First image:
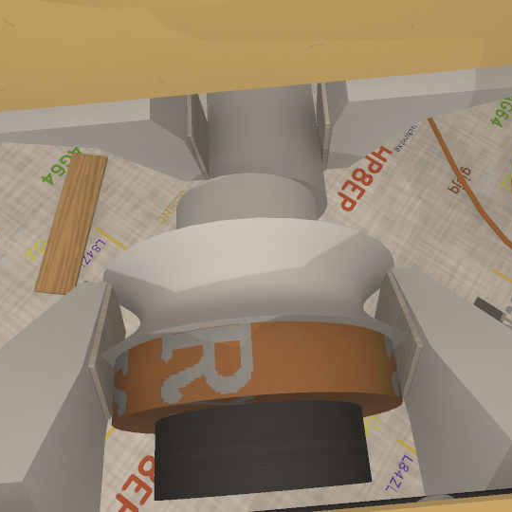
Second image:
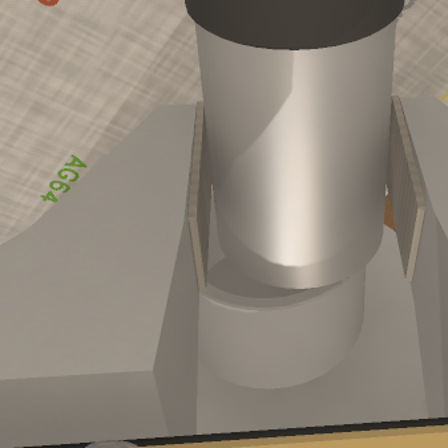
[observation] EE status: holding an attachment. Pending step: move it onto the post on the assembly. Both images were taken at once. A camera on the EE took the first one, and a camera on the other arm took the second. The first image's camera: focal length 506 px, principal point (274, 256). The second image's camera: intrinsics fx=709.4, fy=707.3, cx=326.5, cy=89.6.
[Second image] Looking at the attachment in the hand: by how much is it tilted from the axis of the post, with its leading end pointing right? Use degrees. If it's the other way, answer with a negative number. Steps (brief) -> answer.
Leading end at (269, 232)
50 mm back along its center line: (280, 422)
If it were straight, that would be at (280, 422)
The difference has a component of 0.0 px right
At about 5.19 px/mm, that's 0.0 / 5.19 = 0.0 mm
Its tail end leans asin(0.0 / 50) = 0° that way
So: 0
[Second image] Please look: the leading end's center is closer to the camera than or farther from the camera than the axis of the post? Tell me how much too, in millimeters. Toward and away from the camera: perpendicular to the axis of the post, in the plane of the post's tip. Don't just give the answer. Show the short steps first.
The second image: leading end at (269, 232), post at (300, 225)
The first image: leading end at (246, 210), post at (269, 209)
Let g be the gap along the axis, d the offset away from the second image's camera, and s the offset to the right in the second image
s ≈ -4.9 mm
In the second image it looks 0.9 mm out along the axis: 0.73 g - 0.68 d - 0.02 s = 0.9
In the first image it looks -0.2 mm out along the axis: 0.87 g + 0.49 d - 0.02 s = -0.2
Solving: g = 0.2 mm, d = -1.0 mm
So: Closer, 1.0 mm
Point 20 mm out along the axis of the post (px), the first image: (276, 294)
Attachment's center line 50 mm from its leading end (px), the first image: (261, 453)
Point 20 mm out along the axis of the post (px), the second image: (302, 311)
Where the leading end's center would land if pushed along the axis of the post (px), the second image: (269, 231)
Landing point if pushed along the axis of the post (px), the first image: (246, 209)
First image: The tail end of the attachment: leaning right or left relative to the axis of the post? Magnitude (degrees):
0 degrees
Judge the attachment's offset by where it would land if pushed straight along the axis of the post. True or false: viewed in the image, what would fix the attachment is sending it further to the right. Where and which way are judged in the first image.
True
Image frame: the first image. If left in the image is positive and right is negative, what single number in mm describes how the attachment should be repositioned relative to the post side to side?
-4.9 mm
